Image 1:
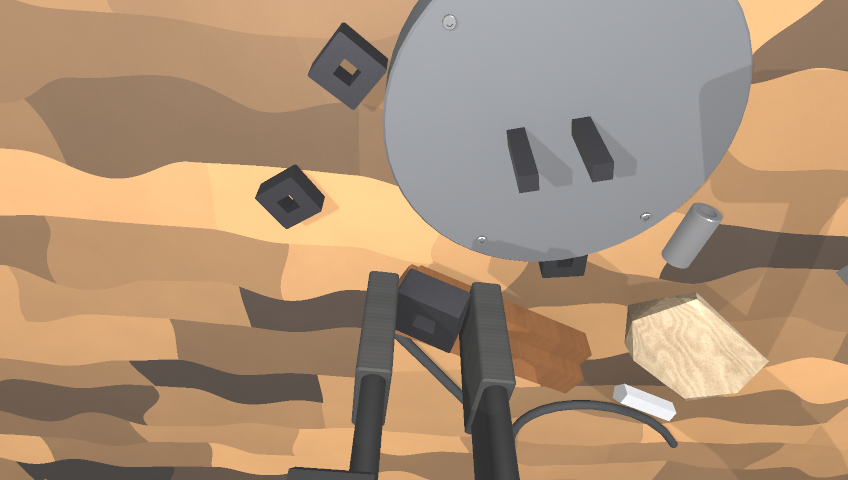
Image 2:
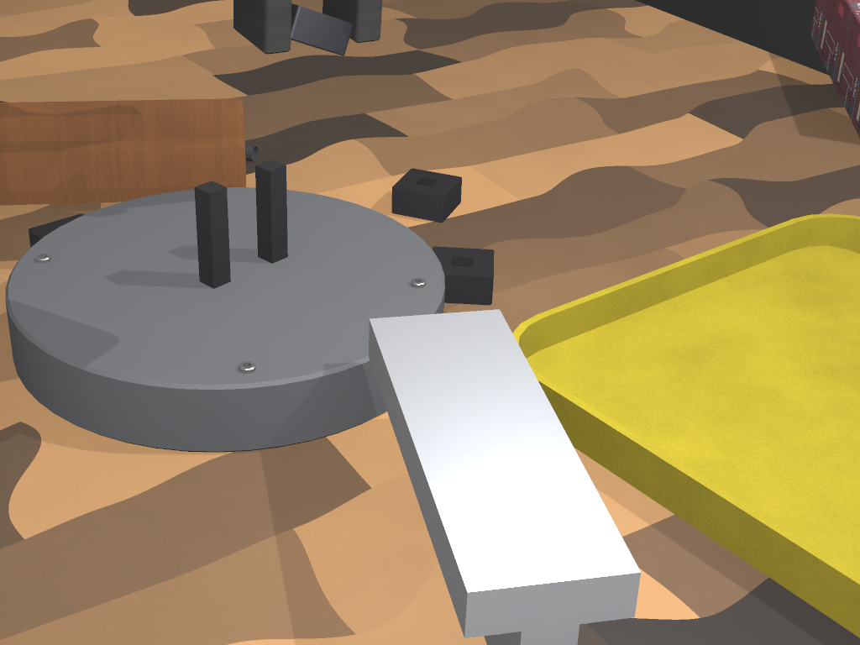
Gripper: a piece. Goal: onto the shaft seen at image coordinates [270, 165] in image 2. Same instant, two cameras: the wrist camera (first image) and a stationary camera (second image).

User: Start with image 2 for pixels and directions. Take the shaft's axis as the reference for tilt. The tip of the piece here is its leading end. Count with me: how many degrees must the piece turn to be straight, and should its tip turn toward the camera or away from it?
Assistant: 17.7 degrees, away from the camera.
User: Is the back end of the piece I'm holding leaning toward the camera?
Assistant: No.
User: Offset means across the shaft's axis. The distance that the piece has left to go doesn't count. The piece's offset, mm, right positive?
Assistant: 9.9 mm
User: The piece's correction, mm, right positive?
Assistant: -9.9 mm
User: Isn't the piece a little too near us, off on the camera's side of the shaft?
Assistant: No
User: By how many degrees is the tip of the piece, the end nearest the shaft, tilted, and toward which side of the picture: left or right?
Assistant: 17.0° to the left
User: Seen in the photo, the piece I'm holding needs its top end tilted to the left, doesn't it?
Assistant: Yes
